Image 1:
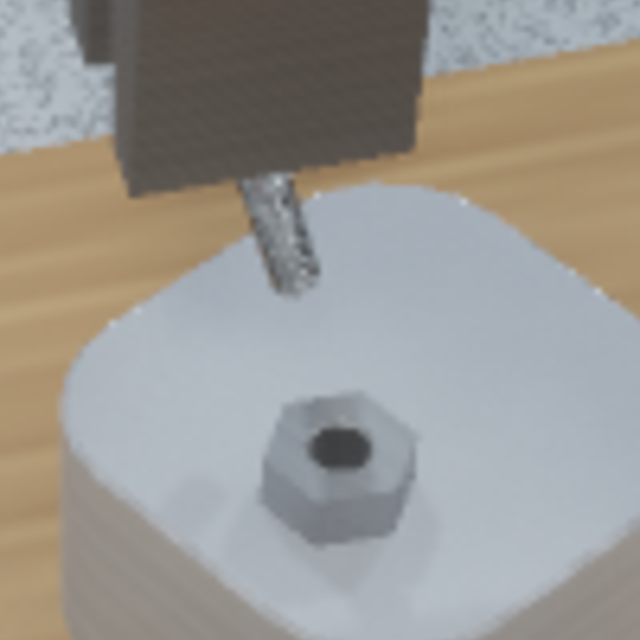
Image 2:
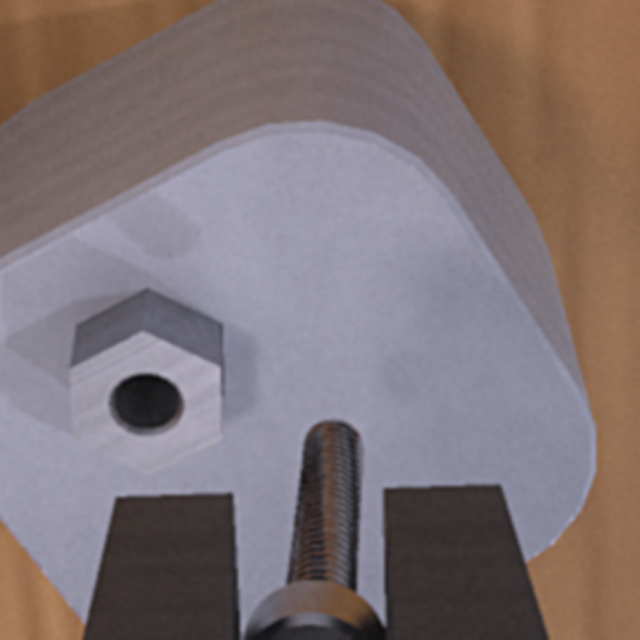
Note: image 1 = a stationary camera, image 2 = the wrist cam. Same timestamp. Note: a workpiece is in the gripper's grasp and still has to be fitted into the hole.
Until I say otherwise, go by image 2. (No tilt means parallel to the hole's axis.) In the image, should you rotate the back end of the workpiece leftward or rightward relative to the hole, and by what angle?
Rightward, 5°
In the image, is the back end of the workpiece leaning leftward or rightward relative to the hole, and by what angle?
Leftward, 5°
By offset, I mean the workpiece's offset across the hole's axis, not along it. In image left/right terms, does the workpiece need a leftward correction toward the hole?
Yes
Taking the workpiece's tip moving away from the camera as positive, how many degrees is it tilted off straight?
14°
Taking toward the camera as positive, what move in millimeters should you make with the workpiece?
-1.0 mm
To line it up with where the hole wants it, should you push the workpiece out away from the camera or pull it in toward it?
Push out
